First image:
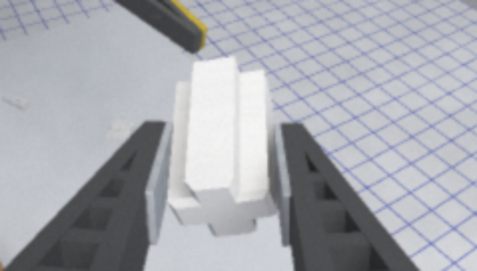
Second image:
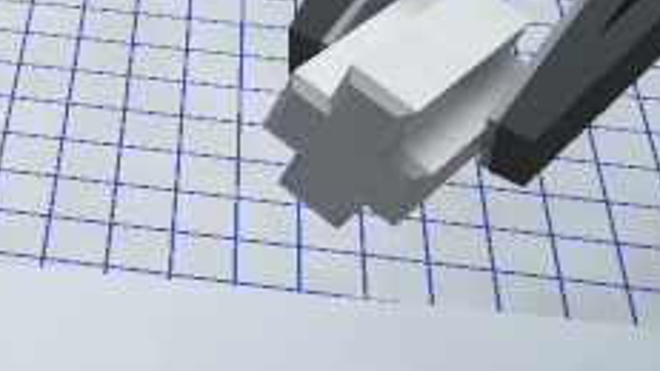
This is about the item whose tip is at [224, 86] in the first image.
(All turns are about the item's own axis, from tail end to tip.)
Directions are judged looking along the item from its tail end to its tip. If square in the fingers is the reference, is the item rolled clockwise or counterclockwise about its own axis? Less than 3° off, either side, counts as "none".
Counterclockwise
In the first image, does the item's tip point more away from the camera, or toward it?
Away
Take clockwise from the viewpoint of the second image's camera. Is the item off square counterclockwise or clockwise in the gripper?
Clockwise
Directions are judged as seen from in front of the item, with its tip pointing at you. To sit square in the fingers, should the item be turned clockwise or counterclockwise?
Counterclockwise
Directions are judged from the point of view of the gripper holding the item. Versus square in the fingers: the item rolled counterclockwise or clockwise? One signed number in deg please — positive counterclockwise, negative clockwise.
13
